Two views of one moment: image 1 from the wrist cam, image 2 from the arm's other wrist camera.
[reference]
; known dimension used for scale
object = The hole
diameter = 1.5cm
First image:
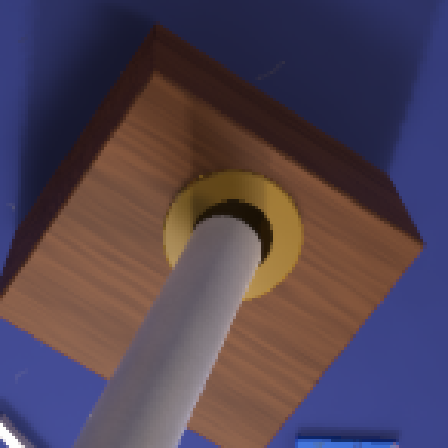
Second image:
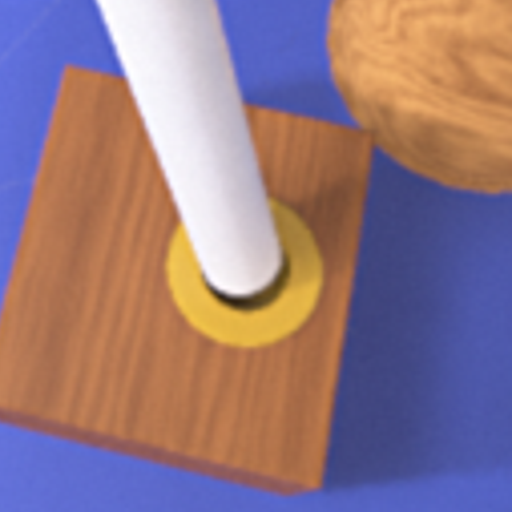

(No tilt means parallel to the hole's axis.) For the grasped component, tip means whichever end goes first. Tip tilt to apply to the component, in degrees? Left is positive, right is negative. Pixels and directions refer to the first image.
+17°

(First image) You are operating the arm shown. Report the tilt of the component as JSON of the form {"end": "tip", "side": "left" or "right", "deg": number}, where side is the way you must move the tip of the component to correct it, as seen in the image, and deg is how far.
{"end": "tip", "side": "left", "deg": 17}

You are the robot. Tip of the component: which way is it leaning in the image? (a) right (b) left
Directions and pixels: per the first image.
a

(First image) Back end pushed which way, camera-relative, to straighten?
Toward the camera.

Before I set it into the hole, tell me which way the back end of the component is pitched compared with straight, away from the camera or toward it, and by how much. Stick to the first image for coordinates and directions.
Away from the camera by 5°

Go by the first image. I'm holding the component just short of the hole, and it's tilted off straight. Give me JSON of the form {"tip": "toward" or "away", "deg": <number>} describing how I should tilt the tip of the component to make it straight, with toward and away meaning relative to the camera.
{"tip": "away", "deg": 5}

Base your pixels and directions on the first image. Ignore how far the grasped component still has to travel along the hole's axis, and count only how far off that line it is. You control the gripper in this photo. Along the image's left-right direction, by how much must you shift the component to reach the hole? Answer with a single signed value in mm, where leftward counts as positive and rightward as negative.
-1.4 mm

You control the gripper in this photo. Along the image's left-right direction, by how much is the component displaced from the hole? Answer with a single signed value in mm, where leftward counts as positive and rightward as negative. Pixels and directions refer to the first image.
+1.4 mm
